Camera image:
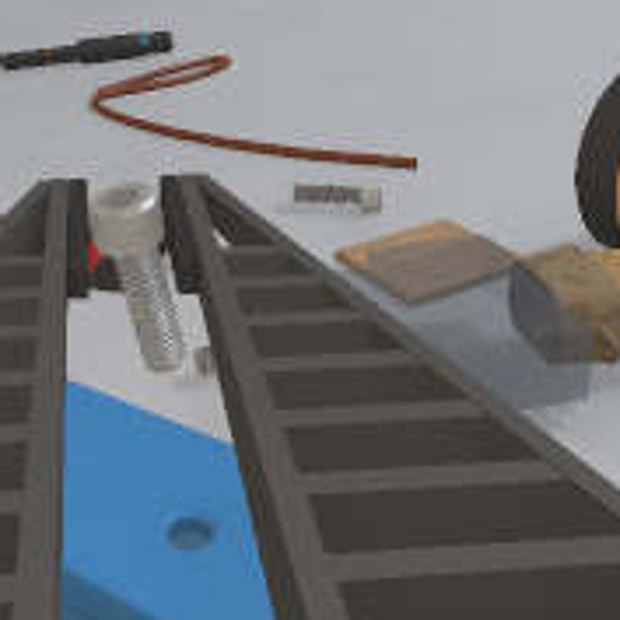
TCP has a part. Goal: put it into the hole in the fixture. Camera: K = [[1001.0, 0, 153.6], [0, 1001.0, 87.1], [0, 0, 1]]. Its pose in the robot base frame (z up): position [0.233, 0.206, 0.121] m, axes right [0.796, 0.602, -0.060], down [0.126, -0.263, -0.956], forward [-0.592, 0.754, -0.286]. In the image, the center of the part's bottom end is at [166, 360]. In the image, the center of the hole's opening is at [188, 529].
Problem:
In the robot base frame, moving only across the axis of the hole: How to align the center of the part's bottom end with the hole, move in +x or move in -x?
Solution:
+x
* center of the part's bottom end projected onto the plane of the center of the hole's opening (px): [177, 525]
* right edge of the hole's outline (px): [212, 528]
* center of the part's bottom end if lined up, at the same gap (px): [178, 363]
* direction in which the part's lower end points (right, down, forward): [0.23, 0.90, 0.37]
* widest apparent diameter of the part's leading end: 43 px
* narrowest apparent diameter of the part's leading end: 26 px
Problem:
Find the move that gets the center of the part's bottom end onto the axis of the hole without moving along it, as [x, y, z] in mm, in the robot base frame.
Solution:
[1.8, 0.2, 0.0]
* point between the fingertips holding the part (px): [123, 191]
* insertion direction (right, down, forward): [0.06, 0.96, 0.29]
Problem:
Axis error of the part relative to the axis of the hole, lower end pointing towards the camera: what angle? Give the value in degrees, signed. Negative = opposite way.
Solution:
-6
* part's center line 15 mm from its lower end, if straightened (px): [160, 259]
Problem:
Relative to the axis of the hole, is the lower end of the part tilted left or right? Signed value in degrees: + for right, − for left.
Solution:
10
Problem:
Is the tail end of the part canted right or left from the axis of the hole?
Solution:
left
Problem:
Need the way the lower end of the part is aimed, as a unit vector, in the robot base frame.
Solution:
[0.08, 0.18, -0.98]
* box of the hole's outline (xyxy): [164, 513, 212, 547]
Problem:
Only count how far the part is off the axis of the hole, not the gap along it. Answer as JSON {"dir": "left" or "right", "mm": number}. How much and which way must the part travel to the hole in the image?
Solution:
{"dir": "right", "mm": 1.5}
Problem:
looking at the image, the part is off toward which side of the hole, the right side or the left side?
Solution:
the left side
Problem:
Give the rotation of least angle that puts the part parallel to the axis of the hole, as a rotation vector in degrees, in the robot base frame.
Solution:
[-11, 5, 0]
